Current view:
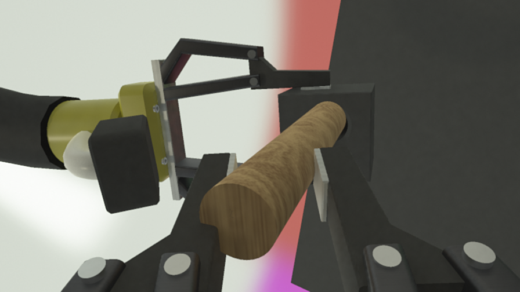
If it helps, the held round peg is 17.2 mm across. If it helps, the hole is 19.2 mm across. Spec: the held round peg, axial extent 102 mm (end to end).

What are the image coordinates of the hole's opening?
(328, 125)
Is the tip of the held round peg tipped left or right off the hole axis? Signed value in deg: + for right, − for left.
1
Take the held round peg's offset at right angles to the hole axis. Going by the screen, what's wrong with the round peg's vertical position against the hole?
It's high
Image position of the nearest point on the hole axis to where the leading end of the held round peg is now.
(324, 131)
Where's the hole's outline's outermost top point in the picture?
(329, 107)
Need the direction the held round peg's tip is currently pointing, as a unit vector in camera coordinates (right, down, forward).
[0.36, -0.28, 0.89]
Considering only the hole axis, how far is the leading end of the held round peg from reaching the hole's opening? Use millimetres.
11.9 mm
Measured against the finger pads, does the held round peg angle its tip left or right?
right
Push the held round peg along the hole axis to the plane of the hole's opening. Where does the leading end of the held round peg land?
(331, 114)
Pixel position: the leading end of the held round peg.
(327, 119)
